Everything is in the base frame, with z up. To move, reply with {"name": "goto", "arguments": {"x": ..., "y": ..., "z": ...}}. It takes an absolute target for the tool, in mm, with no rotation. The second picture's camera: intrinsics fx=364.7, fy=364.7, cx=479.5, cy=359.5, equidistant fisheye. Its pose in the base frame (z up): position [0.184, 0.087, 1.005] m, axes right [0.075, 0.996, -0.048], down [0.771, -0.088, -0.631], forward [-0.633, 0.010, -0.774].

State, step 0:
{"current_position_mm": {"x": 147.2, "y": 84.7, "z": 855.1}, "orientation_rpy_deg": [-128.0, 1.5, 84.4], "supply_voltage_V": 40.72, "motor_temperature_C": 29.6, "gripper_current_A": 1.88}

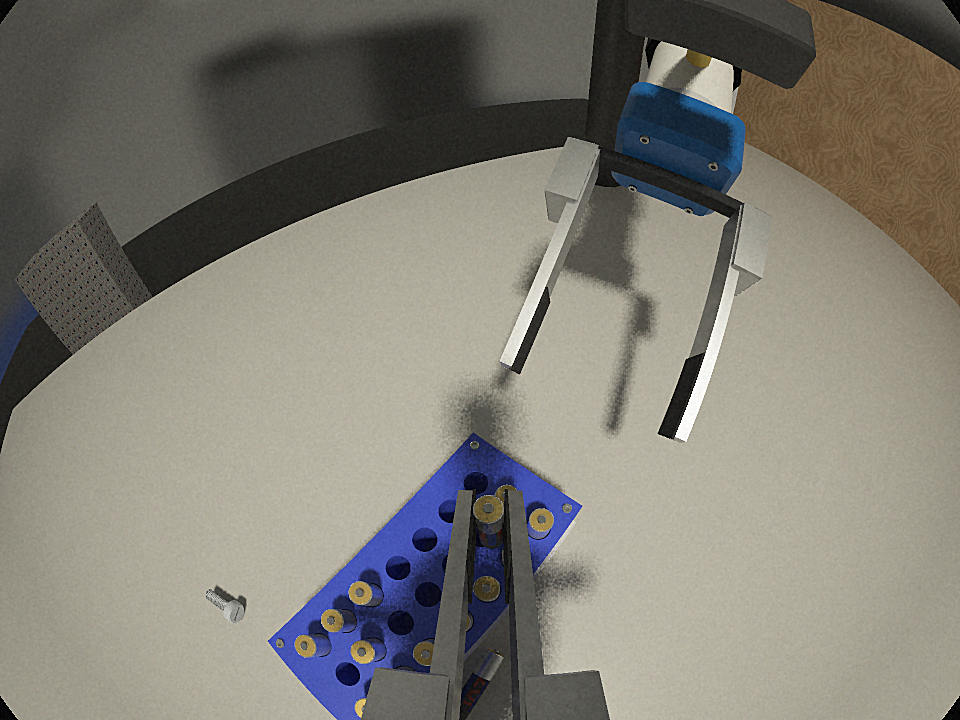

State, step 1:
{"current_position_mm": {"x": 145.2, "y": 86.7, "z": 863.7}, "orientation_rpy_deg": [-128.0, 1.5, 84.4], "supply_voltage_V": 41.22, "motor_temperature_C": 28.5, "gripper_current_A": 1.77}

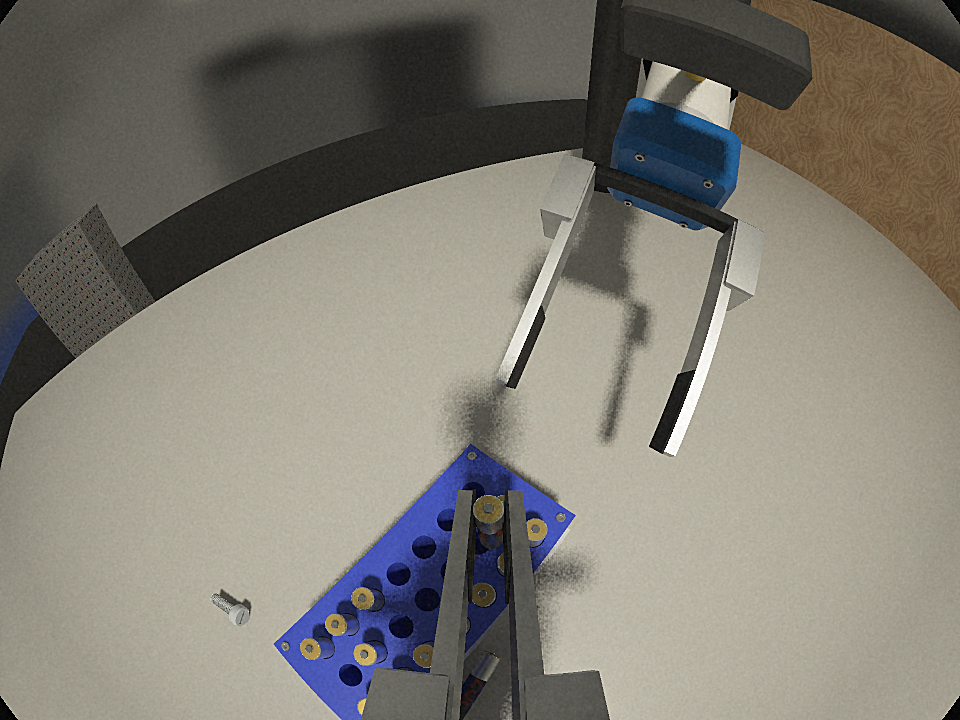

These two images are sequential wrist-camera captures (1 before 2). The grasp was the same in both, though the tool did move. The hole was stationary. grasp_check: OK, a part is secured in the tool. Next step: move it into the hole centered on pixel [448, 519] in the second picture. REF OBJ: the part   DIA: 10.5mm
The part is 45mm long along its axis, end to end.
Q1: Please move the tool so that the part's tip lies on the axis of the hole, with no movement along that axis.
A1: {"name": "goto", "arguments": {"x": 132.9, "y": 67.0, "z": 863.7}}
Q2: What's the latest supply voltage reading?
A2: 41.22 V
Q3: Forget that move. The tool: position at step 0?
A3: {"x": 147.2, "y": 84.7, "z": 855.1}
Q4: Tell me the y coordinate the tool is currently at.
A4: 86.7 mm
